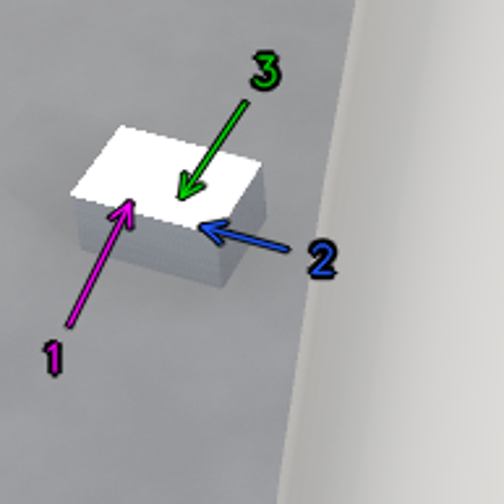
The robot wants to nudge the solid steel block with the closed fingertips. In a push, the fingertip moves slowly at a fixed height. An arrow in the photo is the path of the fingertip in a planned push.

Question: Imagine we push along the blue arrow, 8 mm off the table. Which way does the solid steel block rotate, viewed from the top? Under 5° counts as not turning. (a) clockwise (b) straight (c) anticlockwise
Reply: b
